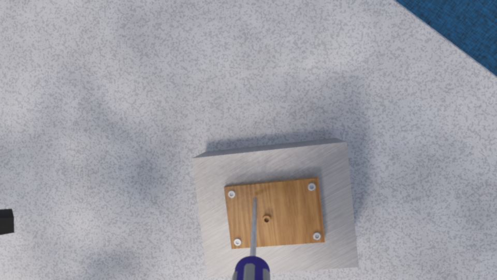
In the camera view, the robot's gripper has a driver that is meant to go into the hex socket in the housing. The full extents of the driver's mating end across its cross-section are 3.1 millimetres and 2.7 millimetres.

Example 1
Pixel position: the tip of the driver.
(255,198)

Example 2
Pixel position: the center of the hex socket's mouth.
(266,220)

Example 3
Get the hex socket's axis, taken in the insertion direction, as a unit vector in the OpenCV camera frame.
[0.10, -0.07, 0.99]

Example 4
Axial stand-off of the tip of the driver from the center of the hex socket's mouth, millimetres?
4.2 mm

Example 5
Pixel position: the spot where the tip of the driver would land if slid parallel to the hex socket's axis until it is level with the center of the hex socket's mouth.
(255,197)

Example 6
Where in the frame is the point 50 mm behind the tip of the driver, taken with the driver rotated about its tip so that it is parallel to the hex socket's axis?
(248,222)

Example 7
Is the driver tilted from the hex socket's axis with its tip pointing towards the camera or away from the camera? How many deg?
towards, 7.0 degrees

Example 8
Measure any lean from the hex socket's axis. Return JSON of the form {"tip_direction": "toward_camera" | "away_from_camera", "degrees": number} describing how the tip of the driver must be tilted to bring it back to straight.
{"tip_direction": "away_from_camera", "degrees": 7.0}

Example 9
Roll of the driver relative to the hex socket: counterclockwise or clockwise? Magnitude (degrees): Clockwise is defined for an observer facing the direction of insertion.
Can't tell exactly from this view: probably between 21.0 degrees clockwise and 36.0 degrees counterclockwise. A closer look or another angle would help.

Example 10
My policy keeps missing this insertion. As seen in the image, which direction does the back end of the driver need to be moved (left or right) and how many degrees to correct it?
Left, 5.0 degrees

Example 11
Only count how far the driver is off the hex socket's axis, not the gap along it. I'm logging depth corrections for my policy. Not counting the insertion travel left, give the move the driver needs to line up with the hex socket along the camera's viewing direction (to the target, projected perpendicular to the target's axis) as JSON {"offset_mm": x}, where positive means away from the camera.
{"offset_mm": 15.1}
